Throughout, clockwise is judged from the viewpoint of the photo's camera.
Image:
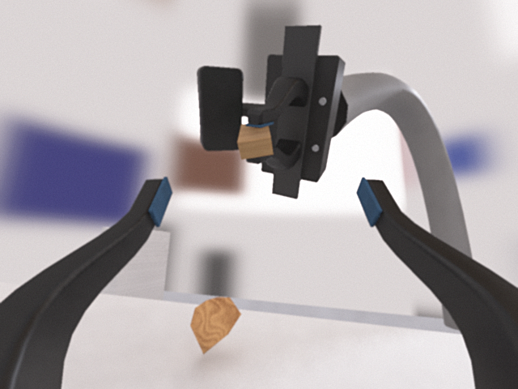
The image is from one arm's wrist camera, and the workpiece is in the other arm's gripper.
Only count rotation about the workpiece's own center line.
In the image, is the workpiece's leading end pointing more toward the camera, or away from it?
toward

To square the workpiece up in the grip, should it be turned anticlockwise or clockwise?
clockwise
